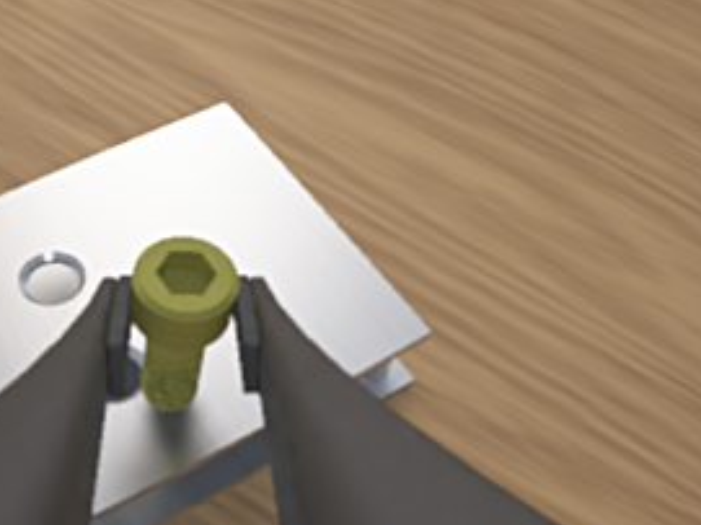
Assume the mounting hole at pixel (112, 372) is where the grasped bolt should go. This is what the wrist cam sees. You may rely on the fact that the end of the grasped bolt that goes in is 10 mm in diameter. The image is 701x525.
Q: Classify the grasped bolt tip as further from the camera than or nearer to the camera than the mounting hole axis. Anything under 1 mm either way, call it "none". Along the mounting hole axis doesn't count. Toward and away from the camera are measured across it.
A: Nearer
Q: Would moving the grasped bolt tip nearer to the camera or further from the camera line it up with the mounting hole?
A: Further
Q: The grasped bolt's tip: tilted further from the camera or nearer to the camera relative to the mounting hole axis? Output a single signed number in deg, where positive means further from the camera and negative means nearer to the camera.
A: 2
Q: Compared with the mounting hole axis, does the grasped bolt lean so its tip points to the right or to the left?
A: Left
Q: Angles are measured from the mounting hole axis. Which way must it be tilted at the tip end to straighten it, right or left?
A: right
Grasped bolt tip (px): (169, 386)
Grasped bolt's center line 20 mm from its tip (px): (179, 320)
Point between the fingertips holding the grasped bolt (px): (183, 296)
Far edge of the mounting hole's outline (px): (110, 347)
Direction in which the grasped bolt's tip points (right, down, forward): [-0.09, 0.63, 0.77]
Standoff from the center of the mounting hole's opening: 2 mm
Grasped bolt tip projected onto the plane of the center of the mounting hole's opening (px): (169, 393)
